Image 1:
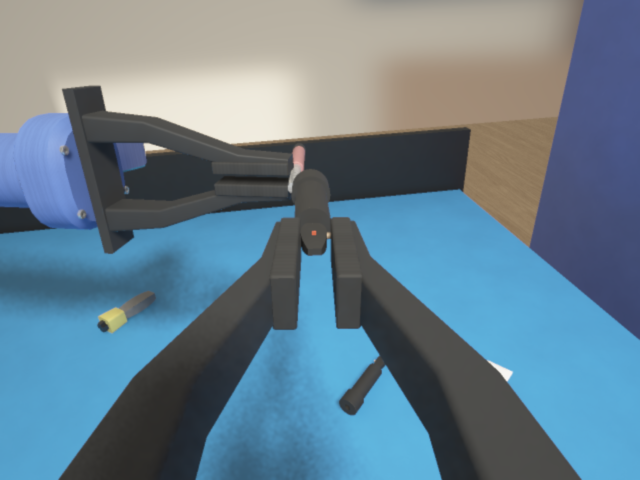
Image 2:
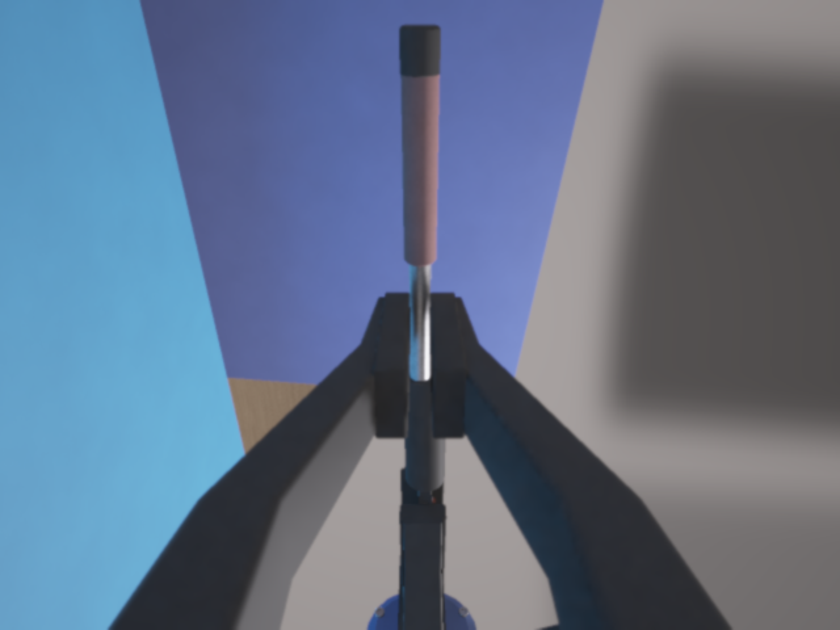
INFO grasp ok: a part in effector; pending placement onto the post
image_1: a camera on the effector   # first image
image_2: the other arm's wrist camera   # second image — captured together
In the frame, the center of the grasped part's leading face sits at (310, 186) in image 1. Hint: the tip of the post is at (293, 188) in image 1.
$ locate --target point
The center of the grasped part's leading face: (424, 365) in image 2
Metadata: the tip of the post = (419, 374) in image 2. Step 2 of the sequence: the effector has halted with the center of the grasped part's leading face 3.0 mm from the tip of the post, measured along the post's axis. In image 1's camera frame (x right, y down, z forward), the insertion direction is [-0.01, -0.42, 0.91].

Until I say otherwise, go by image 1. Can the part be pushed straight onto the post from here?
Not yet. Shift the part 8.0 mm to the left and 2.3 mm further from the camera. Then push it straight on.
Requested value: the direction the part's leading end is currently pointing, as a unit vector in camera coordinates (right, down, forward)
[-0.04, -0.41, 0.91]
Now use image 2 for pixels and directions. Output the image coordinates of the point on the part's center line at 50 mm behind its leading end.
(425, 476)
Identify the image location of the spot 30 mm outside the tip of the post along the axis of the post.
(419, 449)
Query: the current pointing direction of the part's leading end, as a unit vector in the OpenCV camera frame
[-0.01, -0.83, -0.55]
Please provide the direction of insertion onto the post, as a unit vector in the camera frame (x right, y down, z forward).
[0.00, -0.85, -0.53]
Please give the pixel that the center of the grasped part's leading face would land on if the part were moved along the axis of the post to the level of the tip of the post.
(424, 357)
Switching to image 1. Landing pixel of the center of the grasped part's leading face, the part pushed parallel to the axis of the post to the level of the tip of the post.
(310, 185)
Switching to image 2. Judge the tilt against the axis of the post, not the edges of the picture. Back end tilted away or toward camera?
away
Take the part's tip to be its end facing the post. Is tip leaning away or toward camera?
toward
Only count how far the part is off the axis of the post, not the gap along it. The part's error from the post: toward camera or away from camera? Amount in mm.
Away from camera, 8.2 mm.
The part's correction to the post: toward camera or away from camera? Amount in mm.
Toward camera, 8.2 mm.
